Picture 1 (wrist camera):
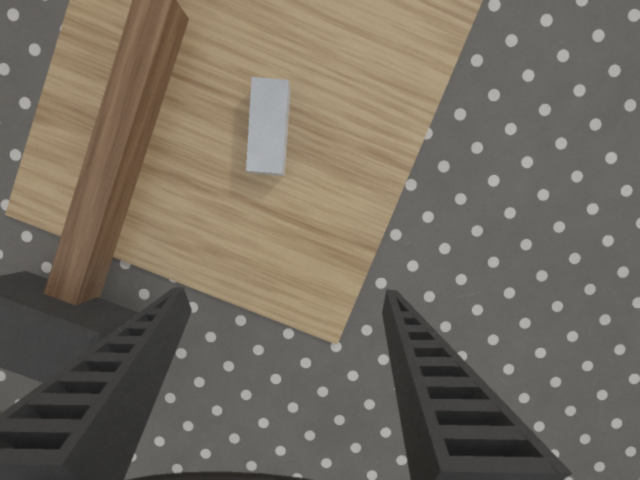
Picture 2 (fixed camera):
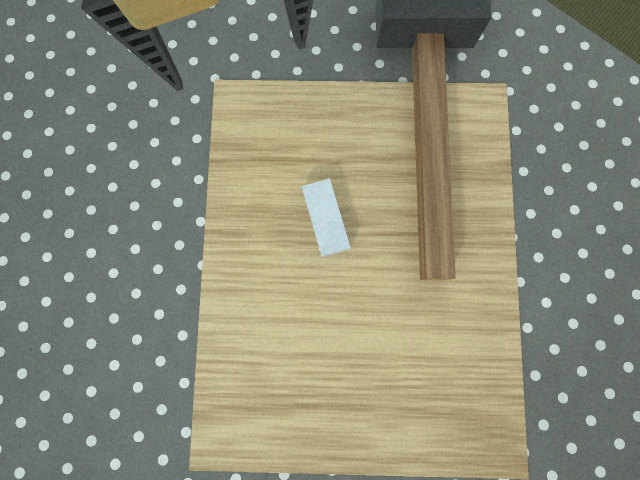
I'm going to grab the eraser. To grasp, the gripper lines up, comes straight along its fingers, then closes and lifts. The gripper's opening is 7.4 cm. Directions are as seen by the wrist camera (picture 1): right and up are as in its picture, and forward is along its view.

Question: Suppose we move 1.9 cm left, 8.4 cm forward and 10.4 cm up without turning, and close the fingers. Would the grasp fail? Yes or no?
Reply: No

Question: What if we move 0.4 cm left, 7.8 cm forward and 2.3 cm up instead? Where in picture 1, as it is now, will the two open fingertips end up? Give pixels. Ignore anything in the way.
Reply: (236, 239) and (351, 240)

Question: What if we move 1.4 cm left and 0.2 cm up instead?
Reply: (151, 295) and (347, 297)

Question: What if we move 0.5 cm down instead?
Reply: (188, 312) and (384, 314)

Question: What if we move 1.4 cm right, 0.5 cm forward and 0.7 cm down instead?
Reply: (228, 314) and (416, 316)
